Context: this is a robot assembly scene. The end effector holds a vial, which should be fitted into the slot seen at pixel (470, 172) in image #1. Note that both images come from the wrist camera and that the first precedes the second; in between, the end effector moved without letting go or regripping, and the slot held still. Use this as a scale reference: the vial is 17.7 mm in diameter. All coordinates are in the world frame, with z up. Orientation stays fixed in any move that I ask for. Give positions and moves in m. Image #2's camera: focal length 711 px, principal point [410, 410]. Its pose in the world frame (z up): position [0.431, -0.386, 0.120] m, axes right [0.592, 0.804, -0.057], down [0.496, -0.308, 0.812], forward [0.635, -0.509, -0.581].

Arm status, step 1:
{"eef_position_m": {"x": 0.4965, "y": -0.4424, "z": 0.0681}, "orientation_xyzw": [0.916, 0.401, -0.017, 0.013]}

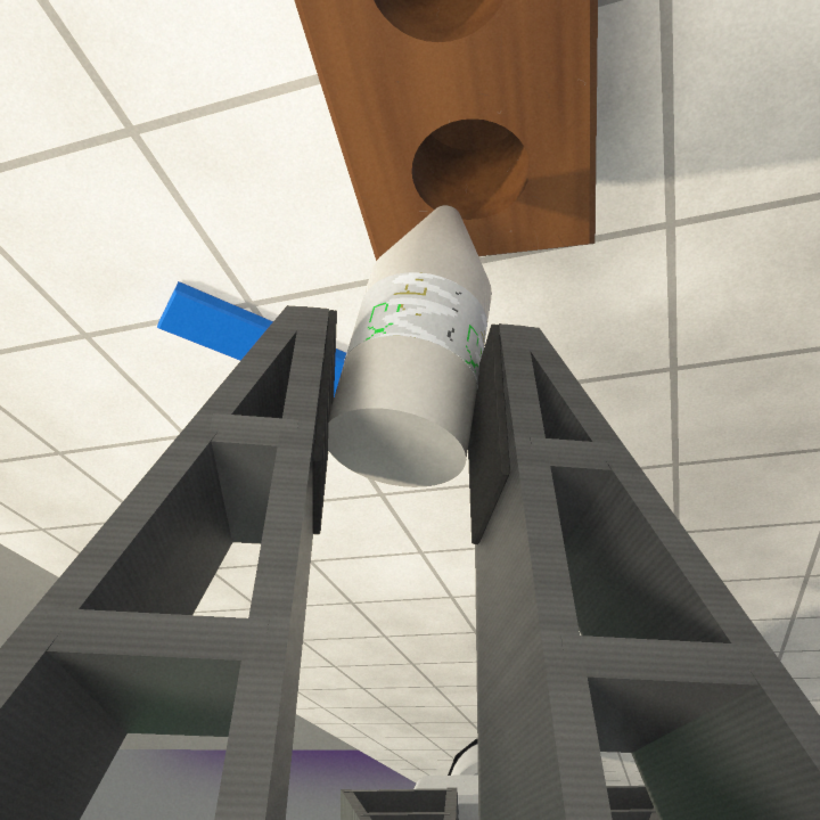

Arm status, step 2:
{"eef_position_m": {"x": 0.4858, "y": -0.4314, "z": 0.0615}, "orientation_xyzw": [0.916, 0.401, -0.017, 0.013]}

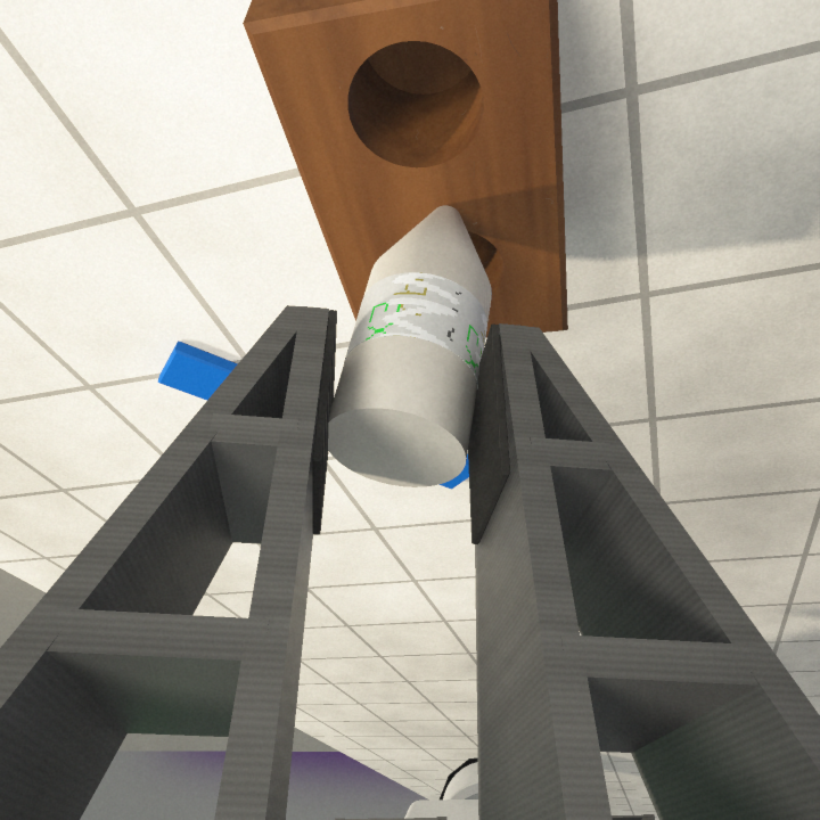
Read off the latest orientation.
[0.916, 0.401, -0.017, 0.013]
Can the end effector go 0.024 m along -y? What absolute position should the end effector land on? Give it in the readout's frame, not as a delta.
{"x": 0.4858, "y": -0.4554, "z": 0.0615}
